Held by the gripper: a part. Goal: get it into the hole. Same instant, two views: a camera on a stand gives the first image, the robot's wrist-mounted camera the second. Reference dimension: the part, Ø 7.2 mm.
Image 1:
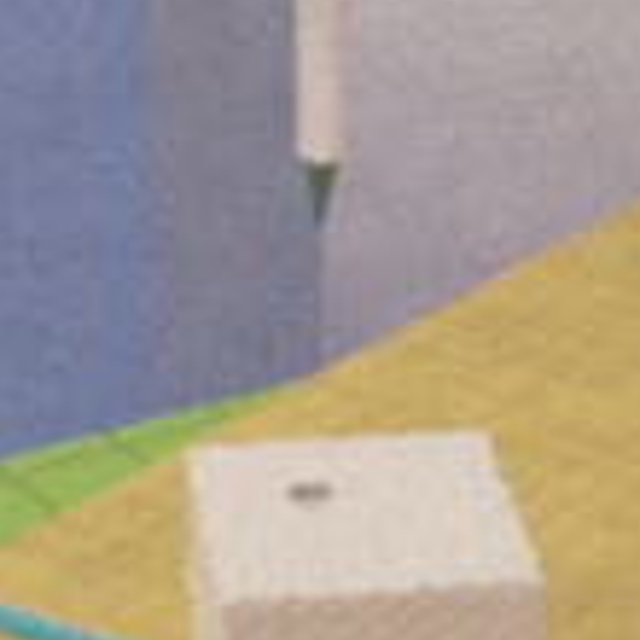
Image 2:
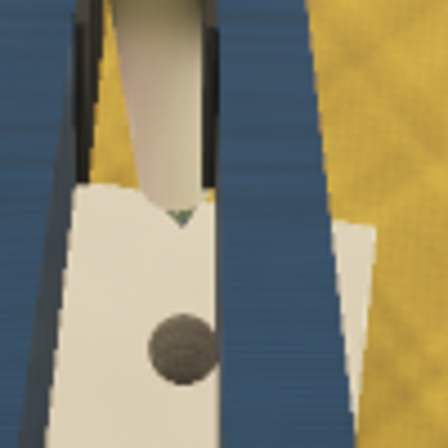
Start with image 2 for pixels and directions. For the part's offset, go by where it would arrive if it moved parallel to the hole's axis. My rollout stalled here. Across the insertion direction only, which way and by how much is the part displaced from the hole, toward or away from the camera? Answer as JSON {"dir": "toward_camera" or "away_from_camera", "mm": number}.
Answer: {"dir": "toward_camera", "mm": 2}
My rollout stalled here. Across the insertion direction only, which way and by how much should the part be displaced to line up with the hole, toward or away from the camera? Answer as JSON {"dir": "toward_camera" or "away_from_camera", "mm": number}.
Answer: {"dir": "away_from_camera", "mm": 2}
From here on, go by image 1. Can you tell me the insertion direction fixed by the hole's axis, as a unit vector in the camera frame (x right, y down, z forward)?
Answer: [-0.03, 0.88, 0.48]
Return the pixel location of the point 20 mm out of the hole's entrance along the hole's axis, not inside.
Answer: (308, 385)
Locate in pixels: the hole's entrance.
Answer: (309, 492)
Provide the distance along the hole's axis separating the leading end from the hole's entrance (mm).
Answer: 48 mm
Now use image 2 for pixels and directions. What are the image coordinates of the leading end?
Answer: (182, 224)
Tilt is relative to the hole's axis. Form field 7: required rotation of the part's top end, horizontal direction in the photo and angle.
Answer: Right, 2.7°
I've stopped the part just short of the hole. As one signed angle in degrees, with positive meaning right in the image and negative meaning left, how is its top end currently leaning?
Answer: -2.7°
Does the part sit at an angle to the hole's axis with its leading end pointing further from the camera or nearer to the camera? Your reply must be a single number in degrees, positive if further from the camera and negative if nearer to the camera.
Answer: 0.6
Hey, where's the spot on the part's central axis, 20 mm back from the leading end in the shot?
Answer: (173, 146)
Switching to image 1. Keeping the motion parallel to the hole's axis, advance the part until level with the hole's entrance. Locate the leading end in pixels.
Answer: (323, 491)
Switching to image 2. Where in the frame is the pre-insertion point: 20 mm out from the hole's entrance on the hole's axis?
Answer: (184, 295)
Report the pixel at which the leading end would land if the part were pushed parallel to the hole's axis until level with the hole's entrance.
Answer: (180, 368)
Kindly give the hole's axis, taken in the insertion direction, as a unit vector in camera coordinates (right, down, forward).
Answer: [0.02, 0.56, 0.83]
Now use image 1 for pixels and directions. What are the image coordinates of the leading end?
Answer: (320, 228)
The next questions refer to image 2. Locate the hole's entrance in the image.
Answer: (183, 349)
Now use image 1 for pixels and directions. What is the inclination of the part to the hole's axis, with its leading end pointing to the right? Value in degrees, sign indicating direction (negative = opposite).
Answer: -1.3
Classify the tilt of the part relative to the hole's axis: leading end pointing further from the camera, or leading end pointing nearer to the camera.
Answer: further
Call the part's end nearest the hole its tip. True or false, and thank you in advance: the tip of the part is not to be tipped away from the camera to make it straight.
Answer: True
